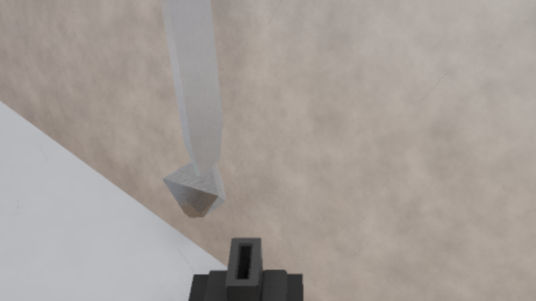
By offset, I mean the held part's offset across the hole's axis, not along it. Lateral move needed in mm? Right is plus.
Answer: 5.2 mm
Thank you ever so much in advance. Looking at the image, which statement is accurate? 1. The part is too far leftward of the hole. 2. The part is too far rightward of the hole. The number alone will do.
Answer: 1
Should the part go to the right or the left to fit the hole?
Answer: It should go to the right.
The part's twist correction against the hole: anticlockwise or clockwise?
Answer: The twist correction is anticlockwise.
